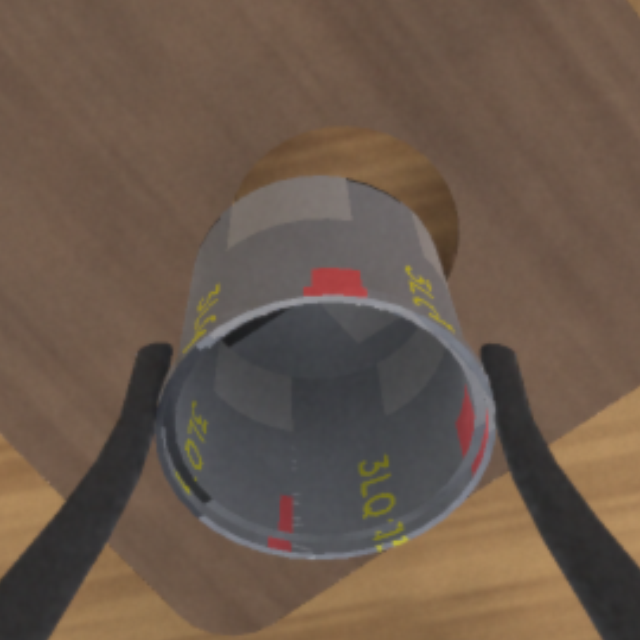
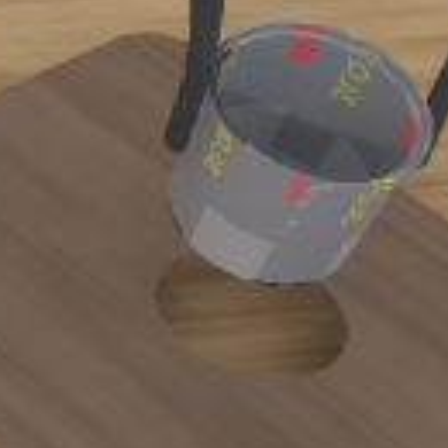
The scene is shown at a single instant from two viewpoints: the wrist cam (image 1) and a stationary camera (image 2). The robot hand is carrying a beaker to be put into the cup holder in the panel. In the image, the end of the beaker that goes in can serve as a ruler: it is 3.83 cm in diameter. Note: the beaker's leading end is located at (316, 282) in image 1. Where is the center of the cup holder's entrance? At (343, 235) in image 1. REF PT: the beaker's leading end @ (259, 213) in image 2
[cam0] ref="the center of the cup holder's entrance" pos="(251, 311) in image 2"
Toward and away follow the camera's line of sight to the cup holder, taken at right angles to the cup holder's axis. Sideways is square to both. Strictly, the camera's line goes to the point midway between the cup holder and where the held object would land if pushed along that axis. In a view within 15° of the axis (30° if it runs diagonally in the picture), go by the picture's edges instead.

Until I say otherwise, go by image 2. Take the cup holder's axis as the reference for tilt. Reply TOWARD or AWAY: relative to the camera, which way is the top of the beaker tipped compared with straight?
TOWARD
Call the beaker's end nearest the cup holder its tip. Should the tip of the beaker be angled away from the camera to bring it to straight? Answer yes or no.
no
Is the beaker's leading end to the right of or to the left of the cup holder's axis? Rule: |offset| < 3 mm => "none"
Left
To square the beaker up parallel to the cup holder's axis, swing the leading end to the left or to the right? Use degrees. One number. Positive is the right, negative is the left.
+6
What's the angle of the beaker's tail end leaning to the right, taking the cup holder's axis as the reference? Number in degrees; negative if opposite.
+6
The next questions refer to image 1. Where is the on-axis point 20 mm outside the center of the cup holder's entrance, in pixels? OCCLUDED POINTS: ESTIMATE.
(344, 287)
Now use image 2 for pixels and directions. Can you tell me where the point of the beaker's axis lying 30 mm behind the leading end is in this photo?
(312, 115)
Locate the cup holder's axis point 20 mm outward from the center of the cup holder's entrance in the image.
(277, 241)
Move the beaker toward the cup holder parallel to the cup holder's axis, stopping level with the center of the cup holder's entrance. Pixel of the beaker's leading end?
(227, 300)
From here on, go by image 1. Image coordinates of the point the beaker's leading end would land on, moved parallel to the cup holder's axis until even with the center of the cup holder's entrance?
(318, 219)
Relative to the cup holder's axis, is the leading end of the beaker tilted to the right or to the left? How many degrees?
Left, 2 degrees
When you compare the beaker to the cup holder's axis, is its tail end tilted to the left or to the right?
Right
